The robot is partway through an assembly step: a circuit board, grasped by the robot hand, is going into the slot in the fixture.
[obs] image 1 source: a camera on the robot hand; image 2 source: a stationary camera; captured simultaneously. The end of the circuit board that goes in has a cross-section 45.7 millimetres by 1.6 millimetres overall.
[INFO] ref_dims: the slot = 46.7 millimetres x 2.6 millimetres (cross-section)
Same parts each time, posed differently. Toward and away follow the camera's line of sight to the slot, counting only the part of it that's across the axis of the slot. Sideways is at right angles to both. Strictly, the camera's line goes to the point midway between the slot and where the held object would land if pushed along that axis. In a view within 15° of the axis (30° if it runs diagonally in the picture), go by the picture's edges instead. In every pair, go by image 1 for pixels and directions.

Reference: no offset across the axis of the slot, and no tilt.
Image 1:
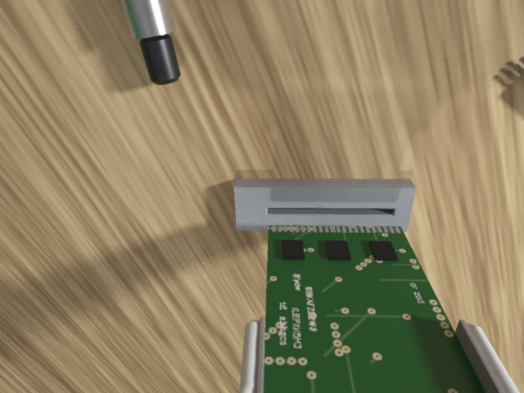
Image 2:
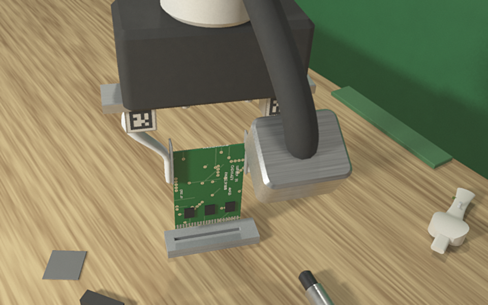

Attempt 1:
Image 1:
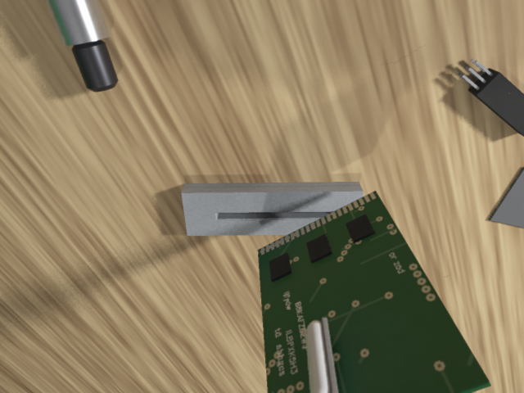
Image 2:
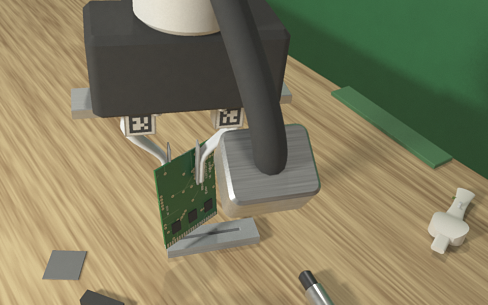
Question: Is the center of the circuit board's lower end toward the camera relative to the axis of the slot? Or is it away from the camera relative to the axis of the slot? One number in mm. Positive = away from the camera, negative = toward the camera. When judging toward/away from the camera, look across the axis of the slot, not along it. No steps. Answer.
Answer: -1.5
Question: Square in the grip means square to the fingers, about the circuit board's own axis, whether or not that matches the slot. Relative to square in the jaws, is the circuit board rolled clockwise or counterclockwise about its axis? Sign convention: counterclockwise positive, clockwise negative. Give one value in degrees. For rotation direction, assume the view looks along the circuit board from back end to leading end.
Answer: +30
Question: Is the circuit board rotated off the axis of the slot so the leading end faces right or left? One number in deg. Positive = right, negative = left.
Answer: -3
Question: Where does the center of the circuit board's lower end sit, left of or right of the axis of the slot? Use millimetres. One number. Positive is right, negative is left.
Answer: +12.1
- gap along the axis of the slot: 9.2 mm

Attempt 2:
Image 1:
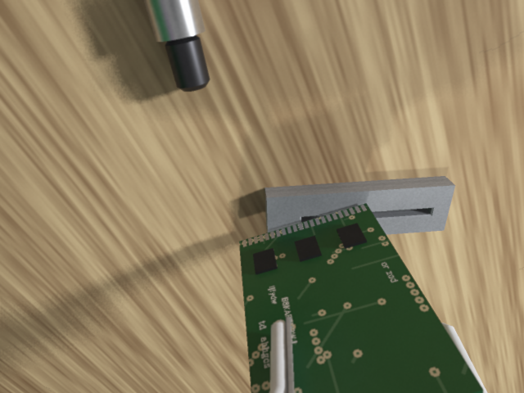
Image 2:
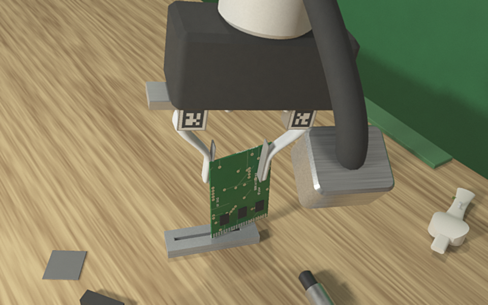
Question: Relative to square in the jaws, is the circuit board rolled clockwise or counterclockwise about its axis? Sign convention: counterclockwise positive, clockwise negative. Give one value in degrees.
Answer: +16
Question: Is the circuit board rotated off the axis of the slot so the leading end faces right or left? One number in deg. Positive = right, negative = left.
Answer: -1
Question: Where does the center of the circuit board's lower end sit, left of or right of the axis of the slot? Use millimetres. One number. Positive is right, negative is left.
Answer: -21.5
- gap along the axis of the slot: 1.8 mm

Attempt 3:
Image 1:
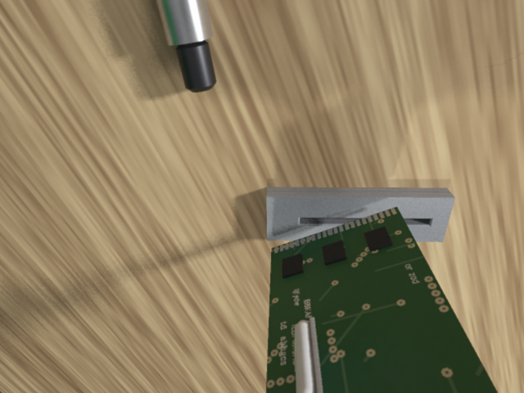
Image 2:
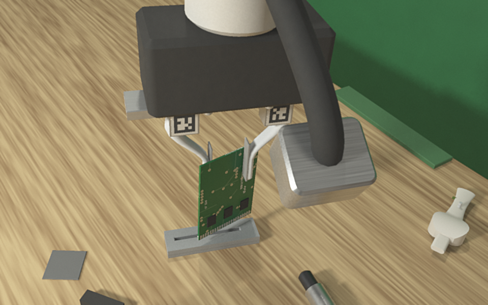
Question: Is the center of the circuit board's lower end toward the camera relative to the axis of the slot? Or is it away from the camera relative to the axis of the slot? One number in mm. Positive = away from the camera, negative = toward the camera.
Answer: -4.3
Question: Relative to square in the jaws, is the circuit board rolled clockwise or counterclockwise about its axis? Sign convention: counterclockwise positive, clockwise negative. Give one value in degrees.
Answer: +23
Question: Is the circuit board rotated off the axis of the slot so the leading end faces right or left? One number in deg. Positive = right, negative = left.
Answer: 0
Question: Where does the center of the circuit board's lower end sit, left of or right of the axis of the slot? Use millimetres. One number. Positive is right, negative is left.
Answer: -11.6
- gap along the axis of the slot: 5.3 mm

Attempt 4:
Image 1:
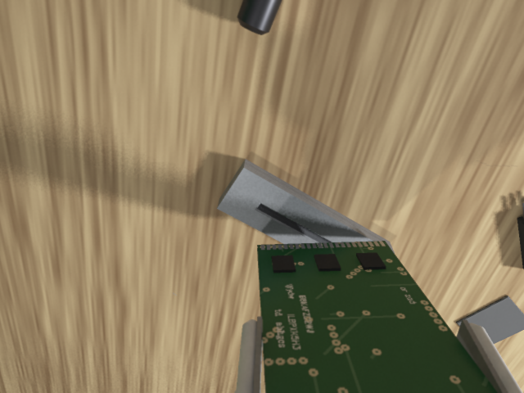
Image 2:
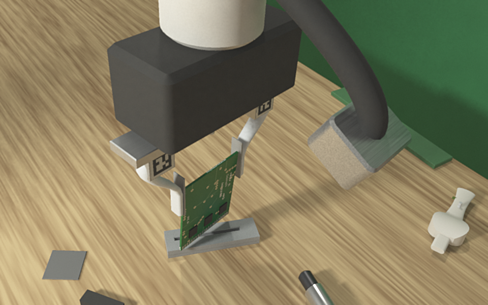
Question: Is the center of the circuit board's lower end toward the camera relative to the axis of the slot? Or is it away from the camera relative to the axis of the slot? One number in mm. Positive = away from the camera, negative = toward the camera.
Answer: +0.9
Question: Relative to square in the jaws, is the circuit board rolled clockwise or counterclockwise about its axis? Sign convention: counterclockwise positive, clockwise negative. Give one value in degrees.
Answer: 0
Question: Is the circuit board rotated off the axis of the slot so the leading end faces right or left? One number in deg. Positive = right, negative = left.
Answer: -6
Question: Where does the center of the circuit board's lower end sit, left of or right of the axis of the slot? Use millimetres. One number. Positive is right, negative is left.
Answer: +2.3
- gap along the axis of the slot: 4.1 mm

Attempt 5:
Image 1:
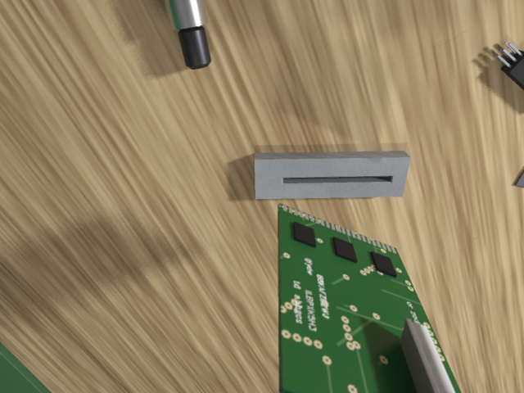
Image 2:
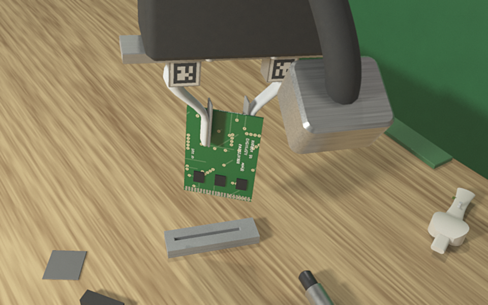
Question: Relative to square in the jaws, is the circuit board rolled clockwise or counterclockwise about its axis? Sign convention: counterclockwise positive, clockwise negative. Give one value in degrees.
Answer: -24
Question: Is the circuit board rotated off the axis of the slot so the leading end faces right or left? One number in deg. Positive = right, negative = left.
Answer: +2
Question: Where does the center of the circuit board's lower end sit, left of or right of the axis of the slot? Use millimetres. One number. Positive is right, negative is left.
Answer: -5.9
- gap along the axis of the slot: 35.5 mm
